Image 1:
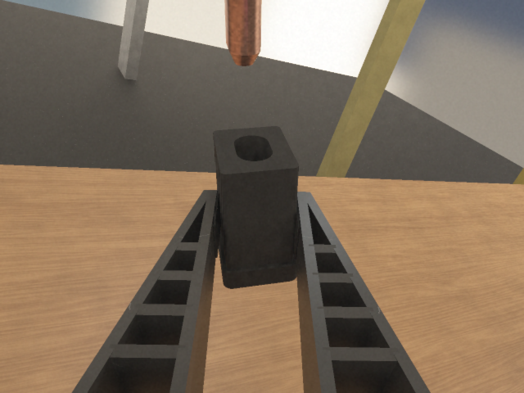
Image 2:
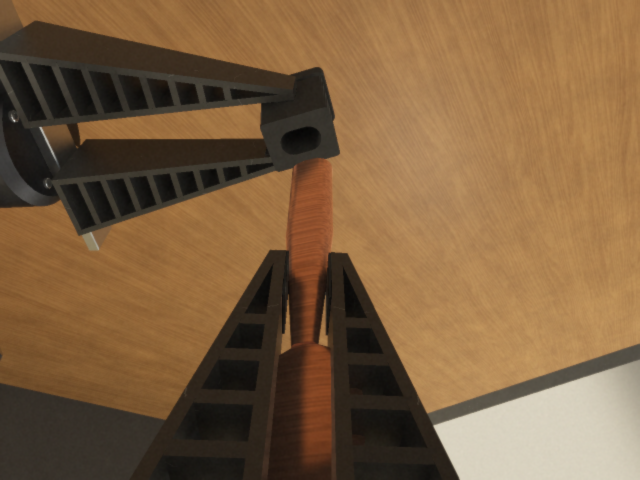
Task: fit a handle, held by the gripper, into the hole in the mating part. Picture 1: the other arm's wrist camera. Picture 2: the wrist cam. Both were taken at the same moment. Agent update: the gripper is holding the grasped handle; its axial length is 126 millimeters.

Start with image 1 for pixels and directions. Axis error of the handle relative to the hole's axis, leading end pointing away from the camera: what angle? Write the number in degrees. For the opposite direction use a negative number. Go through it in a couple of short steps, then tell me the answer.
If it were straight, the handle would be seen about 74° from end-on
It's seen about 69° from end-on
Its rear end leans 74 - 69 = 5° nearer to the camera, so its leading end points further from the camera
So: +5
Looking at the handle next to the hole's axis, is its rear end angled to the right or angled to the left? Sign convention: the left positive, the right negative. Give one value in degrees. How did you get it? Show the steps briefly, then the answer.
Leading end at (243, 60)
10 mm back along its center line: (242, 22)
If it were straight, that would be at (242, 22)
The difference has a component of 0.7 px to the right
At about 3.76 px/mm, that's 0.7 / 3.76 = 0.2 mm
Its rear end leans asin(0.2 / 10) = 1° that way, so its leading end points to the left
So: -1
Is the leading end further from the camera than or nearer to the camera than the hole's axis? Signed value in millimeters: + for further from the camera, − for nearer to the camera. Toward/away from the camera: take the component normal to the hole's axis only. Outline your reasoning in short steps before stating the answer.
Image 1: leading end at (243, 60), hole at (252, 147)
Image 2: leading end at (312, 165), hole at (301, 140)
Let g be the gap along the axis, d the offset away from image 1's camera, and s the offset to the right in image 1
s ≈ -2.3 mm
In image 1 it looks 24.4 mm out along the axis: 0.89 g + 0.46 d = 24.4
In image 2 it looks 3.3 mm across the axis (right is positive): 1.0 d + 0.05 s = 3.3
Solving: g = 25.7 mm, d = 3.4 mm
So: +3.4
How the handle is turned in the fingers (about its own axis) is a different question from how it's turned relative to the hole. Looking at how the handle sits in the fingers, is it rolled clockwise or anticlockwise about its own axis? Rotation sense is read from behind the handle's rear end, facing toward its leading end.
anticlockwise
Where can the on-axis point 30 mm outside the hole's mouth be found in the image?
(251, 47)
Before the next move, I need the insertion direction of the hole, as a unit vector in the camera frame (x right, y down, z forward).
[0.00, 0.83, 0.56]
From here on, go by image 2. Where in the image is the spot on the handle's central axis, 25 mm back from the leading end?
(310, 203)
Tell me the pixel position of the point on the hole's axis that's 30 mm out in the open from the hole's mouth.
(304, 177)
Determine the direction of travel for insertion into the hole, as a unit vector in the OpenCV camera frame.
[-0.08, -0.61, 0.79]
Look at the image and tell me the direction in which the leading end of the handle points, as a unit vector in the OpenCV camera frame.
[0.01, -0.63, 0.77]
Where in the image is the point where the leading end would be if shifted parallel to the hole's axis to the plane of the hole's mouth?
(308, 134)
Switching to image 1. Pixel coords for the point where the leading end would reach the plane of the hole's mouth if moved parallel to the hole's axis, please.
(245, 142)
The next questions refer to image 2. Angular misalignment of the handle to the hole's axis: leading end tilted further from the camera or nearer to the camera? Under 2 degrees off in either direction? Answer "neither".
neither
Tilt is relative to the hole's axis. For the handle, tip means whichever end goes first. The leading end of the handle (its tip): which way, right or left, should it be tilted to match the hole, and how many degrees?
Left, 5°
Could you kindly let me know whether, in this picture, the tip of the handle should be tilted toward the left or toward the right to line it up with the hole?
The tip should be tilted toward the left.
